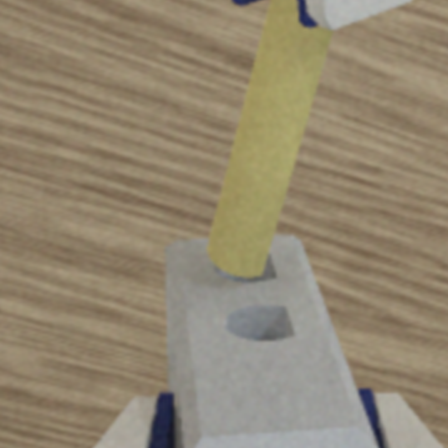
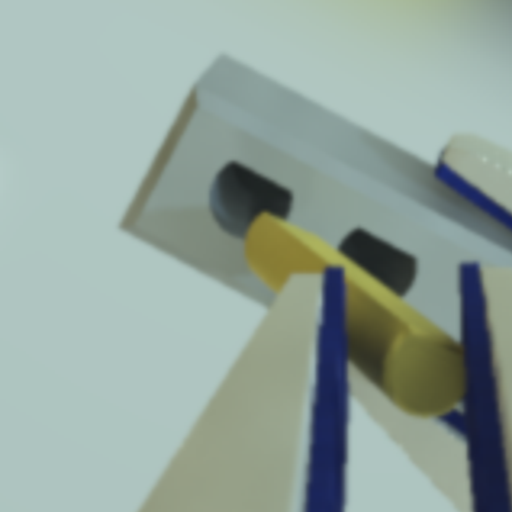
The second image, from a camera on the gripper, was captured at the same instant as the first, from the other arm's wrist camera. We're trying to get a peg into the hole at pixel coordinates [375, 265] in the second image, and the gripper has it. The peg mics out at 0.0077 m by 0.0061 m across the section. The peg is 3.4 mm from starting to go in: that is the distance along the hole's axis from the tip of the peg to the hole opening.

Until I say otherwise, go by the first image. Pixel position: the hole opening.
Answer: (265, 322)
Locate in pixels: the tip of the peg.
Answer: (239, 256)
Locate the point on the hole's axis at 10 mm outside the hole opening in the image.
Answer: (265, 233)
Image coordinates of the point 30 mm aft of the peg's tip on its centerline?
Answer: (302, 31)
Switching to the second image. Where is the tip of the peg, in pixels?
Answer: (280, 243)
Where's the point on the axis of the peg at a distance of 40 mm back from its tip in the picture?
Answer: (421, 359)
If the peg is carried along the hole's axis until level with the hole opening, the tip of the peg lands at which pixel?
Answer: (283, 234)
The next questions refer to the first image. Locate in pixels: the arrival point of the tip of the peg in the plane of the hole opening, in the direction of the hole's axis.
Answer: (240, 284)
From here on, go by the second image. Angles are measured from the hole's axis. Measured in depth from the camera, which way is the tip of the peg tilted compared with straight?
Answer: Away from the camera
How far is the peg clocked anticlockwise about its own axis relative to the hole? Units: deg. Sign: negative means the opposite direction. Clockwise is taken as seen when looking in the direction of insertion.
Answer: 1
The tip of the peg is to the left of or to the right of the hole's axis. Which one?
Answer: left
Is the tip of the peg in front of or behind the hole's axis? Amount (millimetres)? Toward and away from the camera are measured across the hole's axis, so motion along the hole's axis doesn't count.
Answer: in front, 0.8 mm
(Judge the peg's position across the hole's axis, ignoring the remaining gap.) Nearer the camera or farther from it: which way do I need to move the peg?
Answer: Farther from it.
